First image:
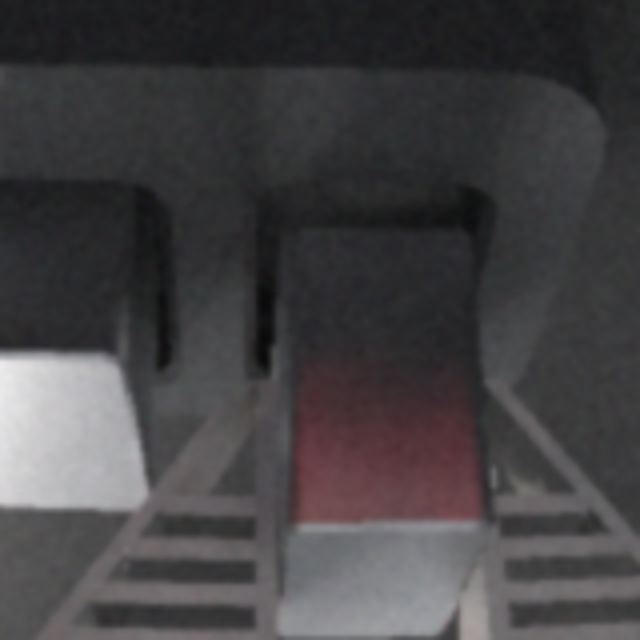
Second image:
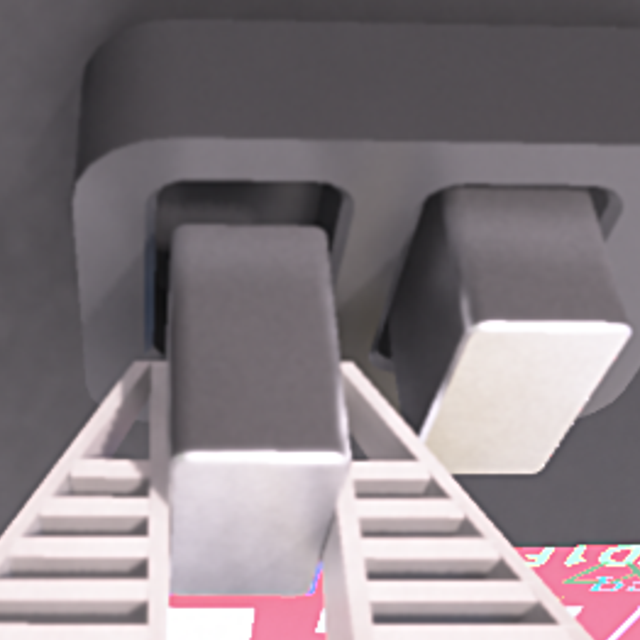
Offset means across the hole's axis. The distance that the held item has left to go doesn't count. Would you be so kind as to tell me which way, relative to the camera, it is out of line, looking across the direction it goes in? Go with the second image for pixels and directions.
Away from the camera
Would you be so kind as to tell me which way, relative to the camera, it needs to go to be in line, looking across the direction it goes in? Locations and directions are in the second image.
Toward the camera
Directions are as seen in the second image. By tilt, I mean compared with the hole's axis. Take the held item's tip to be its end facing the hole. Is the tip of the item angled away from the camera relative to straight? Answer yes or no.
yes
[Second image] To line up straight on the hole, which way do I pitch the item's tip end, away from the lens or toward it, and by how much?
Toward the lens, 1.6°
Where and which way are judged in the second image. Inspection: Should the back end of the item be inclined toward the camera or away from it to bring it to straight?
The back end should be inclined 1.6° away from the camera.
